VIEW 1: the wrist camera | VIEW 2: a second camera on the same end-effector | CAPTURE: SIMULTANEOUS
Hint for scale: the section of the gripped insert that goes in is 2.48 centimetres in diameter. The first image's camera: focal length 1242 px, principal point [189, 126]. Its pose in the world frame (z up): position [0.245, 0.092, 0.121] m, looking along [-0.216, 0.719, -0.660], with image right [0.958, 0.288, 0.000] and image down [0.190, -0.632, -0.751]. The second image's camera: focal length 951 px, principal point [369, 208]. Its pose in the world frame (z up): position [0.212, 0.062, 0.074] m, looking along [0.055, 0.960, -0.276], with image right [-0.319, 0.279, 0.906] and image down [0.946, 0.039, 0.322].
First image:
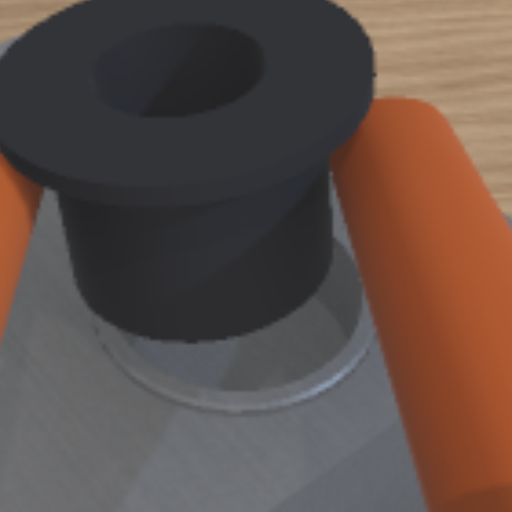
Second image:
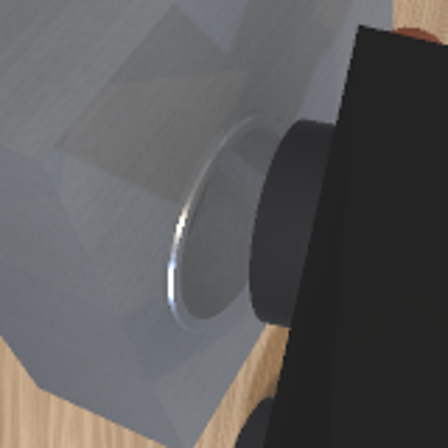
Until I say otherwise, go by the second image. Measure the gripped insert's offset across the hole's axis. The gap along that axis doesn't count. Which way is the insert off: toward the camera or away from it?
Toward the camera, 2.8 mm.

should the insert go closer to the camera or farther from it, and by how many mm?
farther from the camera, 2.8 mm

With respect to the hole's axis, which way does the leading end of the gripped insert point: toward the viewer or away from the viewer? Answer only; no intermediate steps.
Toward

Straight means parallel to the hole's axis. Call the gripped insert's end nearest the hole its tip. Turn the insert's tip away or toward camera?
away
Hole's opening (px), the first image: [235, 287]
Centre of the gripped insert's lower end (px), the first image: [202, 250]
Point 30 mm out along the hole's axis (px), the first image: [244, 49]
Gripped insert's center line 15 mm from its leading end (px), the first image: [184, 119]
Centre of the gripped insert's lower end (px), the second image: [287, 221]
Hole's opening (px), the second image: [237, 223]
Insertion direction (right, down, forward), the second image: [-0.91, -0.32, 0.28]
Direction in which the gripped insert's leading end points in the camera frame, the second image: [-0.96, -0.19, 0.20]
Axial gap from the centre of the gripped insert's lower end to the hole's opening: 7.2 mm
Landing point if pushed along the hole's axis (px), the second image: [235, 202]
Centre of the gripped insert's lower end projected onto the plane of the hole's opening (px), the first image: [202, 299]

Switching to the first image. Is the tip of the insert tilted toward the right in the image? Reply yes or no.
yes

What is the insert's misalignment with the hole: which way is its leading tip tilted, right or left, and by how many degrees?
Right, 6.5 degrees

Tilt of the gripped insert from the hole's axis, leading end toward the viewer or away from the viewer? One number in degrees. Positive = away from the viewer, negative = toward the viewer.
-7.0

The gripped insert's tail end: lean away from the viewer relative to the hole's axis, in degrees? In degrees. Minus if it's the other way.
+7.0
